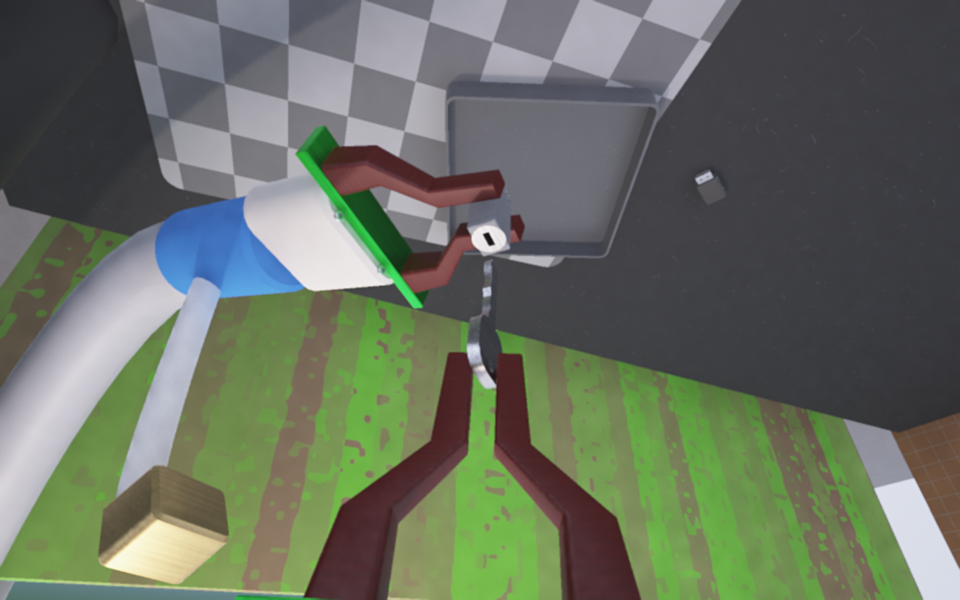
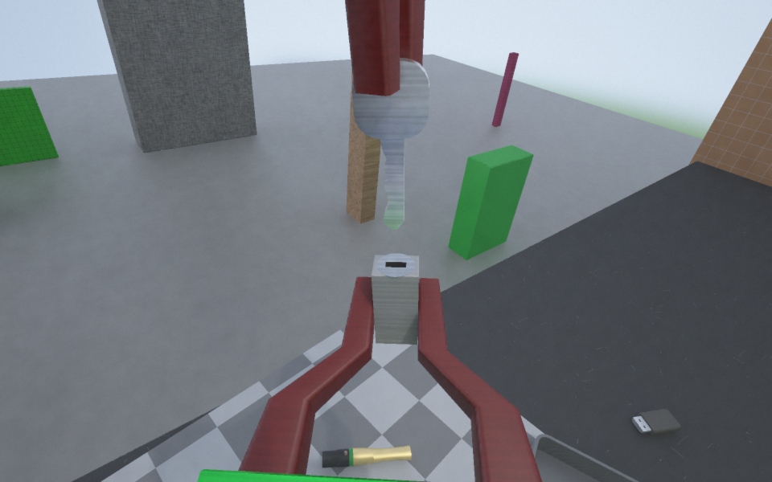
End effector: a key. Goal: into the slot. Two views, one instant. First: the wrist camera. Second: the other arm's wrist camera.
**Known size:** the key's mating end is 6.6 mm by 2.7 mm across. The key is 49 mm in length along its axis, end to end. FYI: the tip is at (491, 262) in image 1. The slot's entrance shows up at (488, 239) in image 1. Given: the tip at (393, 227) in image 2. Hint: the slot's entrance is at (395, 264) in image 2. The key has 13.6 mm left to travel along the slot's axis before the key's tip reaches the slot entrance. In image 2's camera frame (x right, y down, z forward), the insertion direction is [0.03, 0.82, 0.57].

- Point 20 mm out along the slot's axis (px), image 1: (486, 277)
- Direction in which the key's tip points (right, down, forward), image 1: [0.05, -0.74, 0.67]
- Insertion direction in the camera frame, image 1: [0.05, -0.74, 0.67]
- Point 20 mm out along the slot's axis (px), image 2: (394, 212)
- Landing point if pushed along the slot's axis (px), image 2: (394, 261)
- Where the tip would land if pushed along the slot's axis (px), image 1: (492, 237)

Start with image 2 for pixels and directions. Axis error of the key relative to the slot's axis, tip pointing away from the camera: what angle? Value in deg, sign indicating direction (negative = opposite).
0.2

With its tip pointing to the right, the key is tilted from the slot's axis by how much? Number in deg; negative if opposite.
0.0

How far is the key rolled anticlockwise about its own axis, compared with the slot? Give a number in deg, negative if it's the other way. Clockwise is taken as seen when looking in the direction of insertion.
-1.3

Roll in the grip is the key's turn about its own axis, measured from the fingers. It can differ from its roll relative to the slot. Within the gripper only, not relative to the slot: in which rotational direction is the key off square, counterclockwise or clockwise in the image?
Counterclockwise

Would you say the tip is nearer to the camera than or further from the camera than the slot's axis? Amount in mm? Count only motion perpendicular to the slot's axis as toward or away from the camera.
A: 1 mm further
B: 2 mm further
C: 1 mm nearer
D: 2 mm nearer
B

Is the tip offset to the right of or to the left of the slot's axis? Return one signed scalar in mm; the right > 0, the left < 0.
0
